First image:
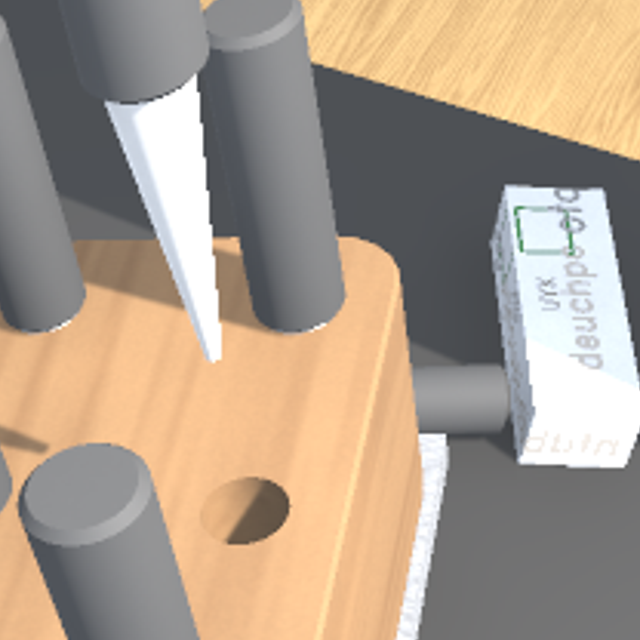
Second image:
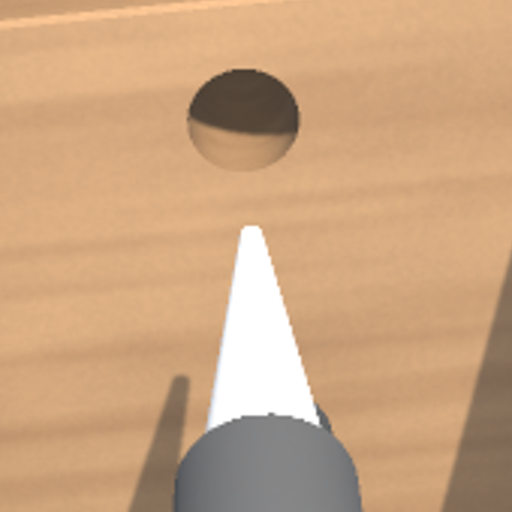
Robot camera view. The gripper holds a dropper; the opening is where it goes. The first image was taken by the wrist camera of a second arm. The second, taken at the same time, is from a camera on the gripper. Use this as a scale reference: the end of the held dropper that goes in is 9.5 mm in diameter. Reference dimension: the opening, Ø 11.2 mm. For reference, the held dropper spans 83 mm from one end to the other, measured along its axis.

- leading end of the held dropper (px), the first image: x=213, y=355
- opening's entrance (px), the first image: x=244, y=510
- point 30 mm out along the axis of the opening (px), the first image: x=201, y=330
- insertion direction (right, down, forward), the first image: [0.25, 0.63, 0.73]
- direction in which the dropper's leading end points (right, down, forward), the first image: [0.25, 0.63, 0.73]
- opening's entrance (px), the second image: x=243, y=121
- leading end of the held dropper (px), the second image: x=251, y=235
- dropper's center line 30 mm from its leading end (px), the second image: x=262, y=425
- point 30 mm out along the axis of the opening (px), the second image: x=252, y=263
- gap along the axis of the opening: 26.3 mm
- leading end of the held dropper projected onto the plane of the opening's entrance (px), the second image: x=243, y=114
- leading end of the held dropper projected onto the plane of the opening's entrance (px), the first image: x=250, y=511
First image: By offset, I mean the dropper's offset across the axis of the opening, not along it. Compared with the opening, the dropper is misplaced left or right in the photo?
Right
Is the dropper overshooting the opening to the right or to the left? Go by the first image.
right
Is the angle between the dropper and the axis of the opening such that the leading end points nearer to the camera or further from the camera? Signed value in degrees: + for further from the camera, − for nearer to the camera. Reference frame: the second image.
0
